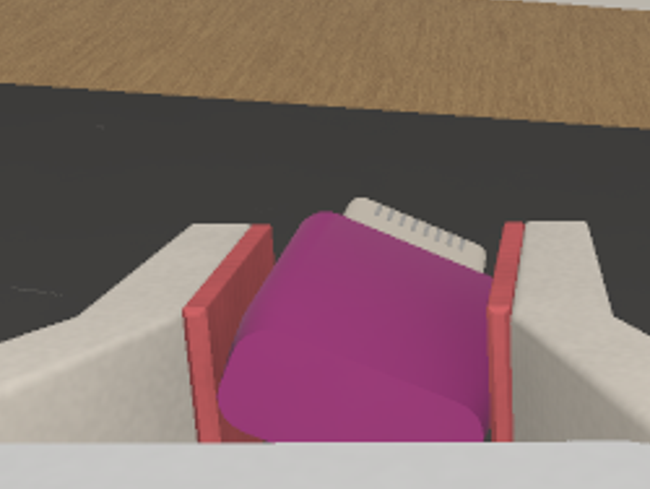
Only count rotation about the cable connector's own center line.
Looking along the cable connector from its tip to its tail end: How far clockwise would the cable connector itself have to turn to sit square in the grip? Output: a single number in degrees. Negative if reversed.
24.8
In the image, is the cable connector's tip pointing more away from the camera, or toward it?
Away
